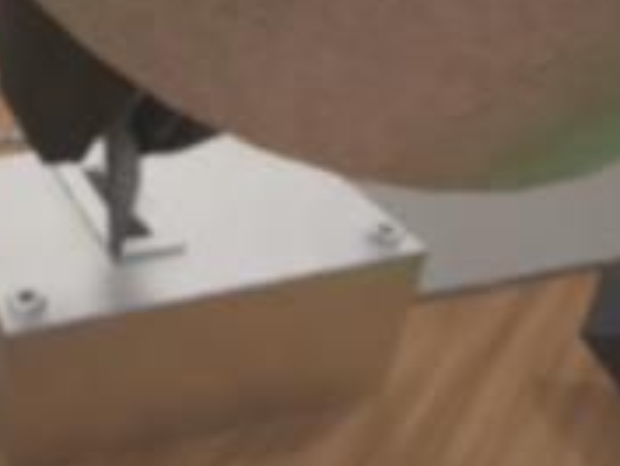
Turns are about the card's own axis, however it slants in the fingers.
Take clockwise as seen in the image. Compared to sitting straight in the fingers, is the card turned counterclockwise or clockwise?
Clockwise

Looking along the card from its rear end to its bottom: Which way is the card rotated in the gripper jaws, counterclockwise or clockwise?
Clockwise

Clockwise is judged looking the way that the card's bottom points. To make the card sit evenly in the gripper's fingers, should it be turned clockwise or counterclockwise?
Counterclockwise
